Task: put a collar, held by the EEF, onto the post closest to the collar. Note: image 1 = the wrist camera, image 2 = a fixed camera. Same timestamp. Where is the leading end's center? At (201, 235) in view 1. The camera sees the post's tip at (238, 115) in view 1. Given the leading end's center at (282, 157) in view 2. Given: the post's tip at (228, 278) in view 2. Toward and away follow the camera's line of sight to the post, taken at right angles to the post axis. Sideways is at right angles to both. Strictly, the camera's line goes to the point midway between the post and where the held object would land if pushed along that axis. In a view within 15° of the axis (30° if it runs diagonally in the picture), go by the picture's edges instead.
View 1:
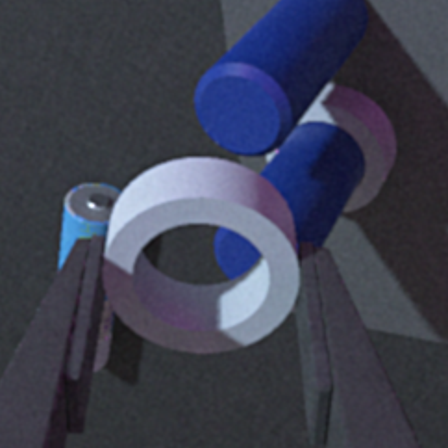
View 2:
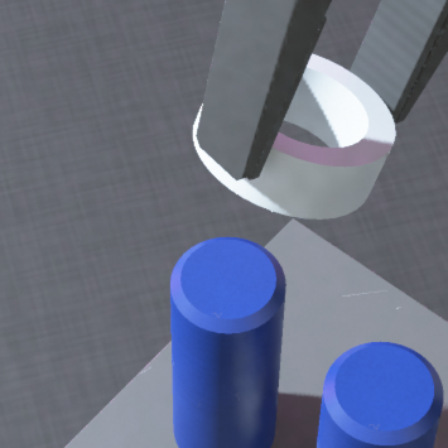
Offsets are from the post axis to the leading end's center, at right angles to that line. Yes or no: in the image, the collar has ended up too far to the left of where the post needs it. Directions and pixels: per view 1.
No

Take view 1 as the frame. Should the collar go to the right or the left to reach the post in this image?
The left

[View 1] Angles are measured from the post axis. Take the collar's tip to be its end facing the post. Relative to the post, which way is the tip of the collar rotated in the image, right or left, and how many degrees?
Left, 20 degrees
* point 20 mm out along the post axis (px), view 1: (198, 160)
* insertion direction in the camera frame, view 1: [0.46, -0.41, 0.79]
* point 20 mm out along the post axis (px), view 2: (229, 218)
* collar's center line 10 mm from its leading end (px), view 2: (301, 113)
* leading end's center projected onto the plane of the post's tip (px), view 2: (274, 270)
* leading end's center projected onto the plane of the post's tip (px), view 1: (272, 142)
